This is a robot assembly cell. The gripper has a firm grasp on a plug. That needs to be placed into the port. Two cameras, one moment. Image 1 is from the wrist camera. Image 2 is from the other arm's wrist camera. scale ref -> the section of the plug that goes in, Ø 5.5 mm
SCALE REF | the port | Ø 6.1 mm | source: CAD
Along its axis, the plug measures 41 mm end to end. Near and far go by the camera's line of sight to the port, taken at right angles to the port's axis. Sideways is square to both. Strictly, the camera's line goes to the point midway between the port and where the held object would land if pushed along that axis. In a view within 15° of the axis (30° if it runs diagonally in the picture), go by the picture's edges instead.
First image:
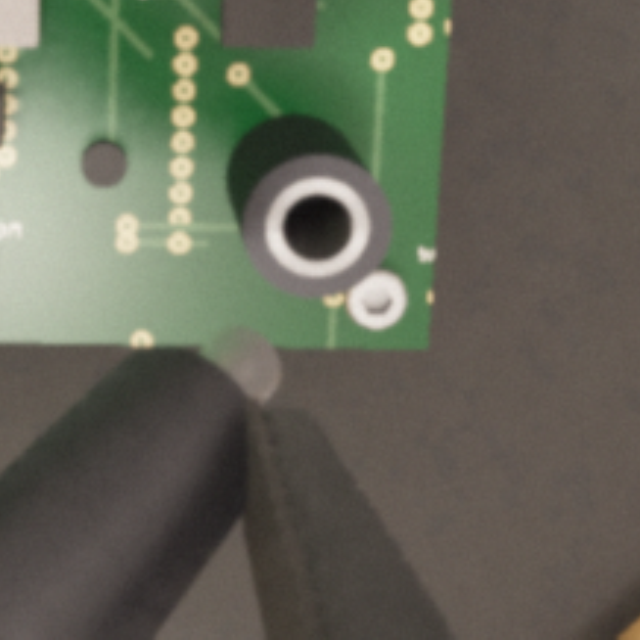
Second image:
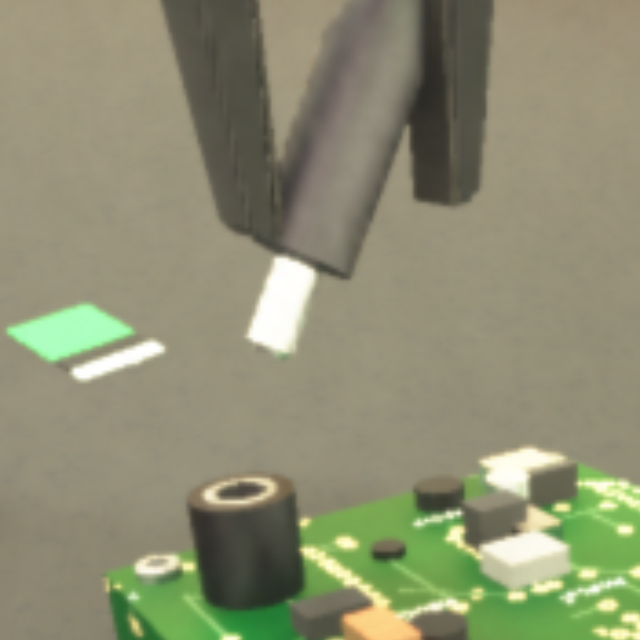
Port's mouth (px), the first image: (317, 227)
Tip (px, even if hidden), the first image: (249, 357)
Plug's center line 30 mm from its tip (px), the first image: (23, 611)
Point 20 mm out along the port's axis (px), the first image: (375, 340)
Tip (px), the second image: (267, 353)
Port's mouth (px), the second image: (240, 491)
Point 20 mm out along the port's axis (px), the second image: (214, 312)
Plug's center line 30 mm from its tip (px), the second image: (361, 89)
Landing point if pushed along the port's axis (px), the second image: (282, 467)
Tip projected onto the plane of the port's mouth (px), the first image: (227, 279)
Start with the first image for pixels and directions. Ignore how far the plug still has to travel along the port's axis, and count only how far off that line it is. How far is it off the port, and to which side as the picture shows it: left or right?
8.6 mm to the left
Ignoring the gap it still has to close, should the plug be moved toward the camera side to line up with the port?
Yes
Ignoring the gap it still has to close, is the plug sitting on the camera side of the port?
No
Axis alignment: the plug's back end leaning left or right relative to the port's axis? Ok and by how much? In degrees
Left, 29°
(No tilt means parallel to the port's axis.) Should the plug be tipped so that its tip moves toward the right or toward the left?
Its tip should move toward the left.
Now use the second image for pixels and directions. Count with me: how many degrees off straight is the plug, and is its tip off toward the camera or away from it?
14 degrees, toward the camera.
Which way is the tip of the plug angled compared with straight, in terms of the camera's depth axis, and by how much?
Toward the camera, 14°
